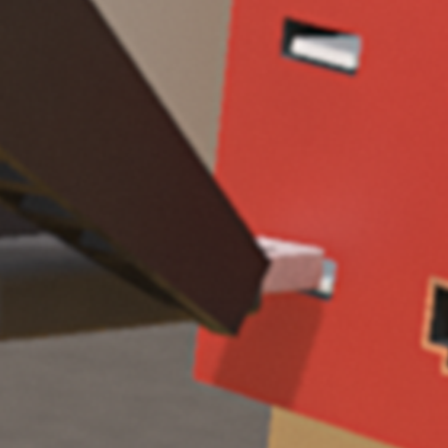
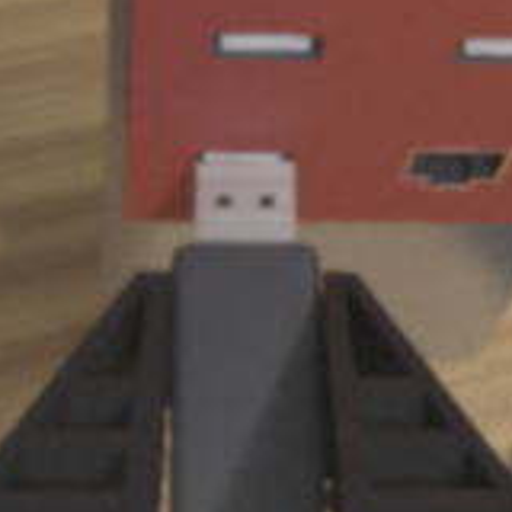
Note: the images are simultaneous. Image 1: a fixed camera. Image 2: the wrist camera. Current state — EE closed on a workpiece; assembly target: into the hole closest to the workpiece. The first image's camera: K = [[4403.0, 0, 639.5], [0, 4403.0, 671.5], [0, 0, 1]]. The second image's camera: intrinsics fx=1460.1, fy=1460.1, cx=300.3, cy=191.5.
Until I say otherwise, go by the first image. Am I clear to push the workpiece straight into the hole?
No. Tilt the workpiece's rear end 2° closer to the camera, pivoting on its leading end. Twist it 6° clockwise, as seen from its rear end. Shift the workpiece 1.1 mm down in the image. Then push it straight in.
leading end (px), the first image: (288, 262)
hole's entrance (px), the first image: (295, 270)
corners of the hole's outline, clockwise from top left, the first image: (259, 238), (335, 262), (331, 302), (255, 278)
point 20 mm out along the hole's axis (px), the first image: (175, 284)
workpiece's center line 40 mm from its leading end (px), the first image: (30, 287)
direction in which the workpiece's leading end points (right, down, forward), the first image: [0.65, -0.14, 0.74]
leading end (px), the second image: (244, 169)
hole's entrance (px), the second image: (243, 163)
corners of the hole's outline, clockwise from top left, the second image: (195, 154), (294, 154), (289, 173), (193, 172)
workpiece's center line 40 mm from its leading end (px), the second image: (247, 483)
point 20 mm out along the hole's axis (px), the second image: (251, 310)
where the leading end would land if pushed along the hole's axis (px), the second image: (244, 159)
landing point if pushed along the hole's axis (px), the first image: (296, 261)
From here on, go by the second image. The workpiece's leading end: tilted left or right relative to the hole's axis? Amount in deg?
right, 2°
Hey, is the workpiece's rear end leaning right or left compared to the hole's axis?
left
